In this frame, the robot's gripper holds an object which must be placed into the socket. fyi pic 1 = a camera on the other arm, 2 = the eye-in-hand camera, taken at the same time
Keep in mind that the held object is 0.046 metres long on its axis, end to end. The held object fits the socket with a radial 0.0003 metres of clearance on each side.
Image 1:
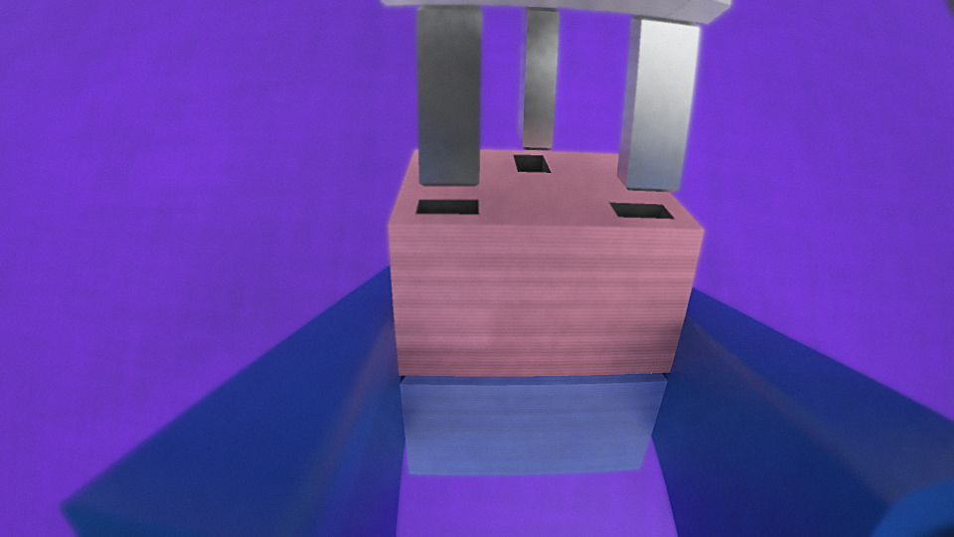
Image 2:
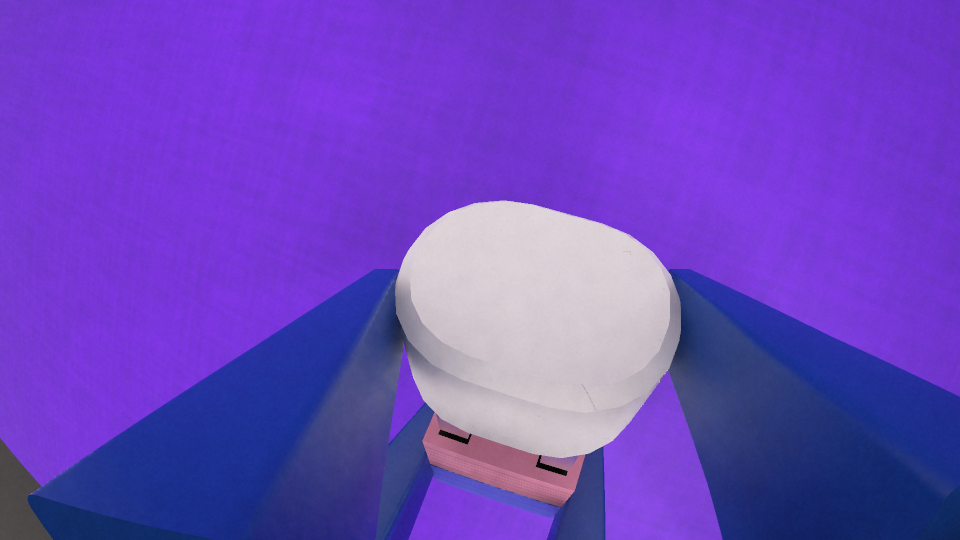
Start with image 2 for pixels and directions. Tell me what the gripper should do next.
It's lined up and straight, so guide it straight in.
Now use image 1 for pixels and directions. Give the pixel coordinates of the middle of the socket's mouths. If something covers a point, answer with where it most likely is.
(537, 180)
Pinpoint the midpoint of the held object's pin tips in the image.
(540, 158)
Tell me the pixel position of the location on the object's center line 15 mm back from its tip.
(546, 39)
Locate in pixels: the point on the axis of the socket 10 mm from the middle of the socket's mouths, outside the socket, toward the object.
(541, 103)
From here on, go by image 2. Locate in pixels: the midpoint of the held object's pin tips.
(520, 403)
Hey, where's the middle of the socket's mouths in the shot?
(518, 407)
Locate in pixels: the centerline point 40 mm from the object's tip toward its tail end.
(538, 307)
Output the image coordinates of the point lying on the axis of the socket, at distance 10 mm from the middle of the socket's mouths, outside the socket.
(521, 390)
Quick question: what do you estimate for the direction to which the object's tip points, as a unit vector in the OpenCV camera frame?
[0.00, 0.58, 0.82]
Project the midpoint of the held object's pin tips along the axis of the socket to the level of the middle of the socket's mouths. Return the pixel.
(519, 407)
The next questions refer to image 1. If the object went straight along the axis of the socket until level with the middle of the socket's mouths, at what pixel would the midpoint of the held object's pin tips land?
(539, 180)
